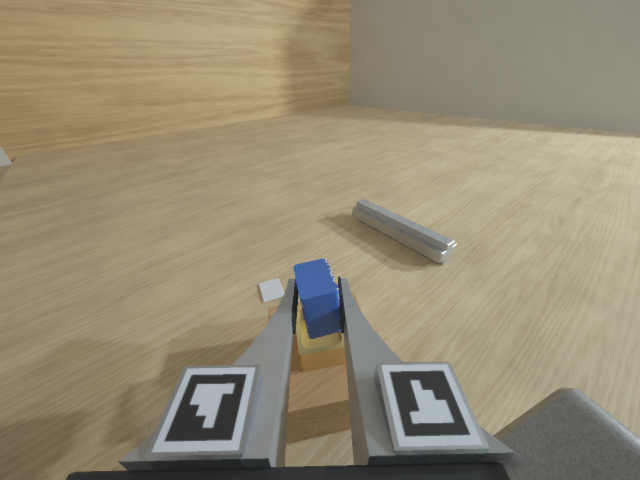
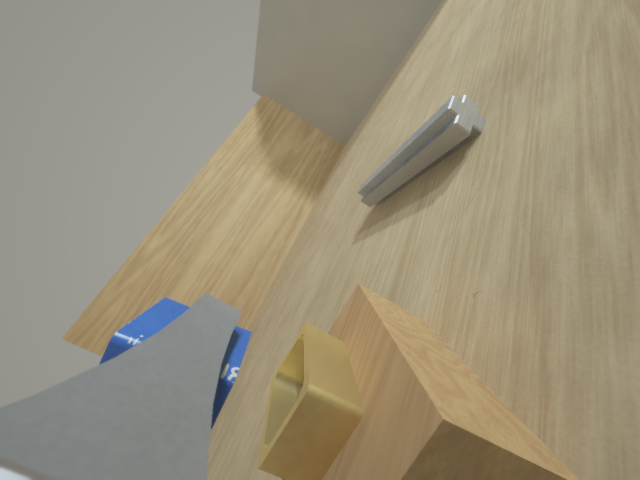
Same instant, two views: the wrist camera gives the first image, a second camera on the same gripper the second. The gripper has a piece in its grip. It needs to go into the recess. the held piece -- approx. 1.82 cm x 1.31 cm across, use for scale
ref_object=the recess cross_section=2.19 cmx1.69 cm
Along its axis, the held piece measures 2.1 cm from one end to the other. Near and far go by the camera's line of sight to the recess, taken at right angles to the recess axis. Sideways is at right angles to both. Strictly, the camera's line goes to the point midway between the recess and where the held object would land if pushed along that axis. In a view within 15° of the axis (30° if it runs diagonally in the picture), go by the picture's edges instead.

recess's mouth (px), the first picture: (319, 324)
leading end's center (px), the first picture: (320, 316)
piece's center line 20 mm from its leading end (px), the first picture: (314, 279)
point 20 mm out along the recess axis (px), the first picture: (317, 292)
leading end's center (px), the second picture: (232, 377)
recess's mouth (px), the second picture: (286, 382)
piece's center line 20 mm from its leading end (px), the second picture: (137, 342)
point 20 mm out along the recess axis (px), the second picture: (208, 346)
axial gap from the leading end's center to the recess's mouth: 12.5 mm
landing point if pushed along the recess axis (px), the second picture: (285, 401)
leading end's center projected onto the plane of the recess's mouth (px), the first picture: (321, 335)

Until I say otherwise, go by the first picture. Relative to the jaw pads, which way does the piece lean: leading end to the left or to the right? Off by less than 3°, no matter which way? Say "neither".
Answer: right

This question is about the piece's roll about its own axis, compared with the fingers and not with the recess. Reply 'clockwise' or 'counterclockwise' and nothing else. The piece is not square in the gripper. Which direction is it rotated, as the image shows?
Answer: counterclockwise

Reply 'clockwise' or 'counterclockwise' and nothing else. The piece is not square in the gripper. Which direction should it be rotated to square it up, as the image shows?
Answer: clockwise

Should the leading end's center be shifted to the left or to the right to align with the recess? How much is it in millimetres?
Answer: left, 0.9 mm

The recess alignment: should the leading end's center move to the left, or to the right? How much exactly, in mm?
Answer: left, 0.9 mm

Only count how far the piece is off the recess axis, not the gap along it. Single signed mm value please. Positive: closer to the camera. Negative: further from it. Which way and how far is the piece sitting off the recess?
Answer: 5.8

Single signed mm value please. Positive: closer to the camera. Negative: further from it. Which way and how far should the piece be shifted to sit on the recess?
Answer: -5.8
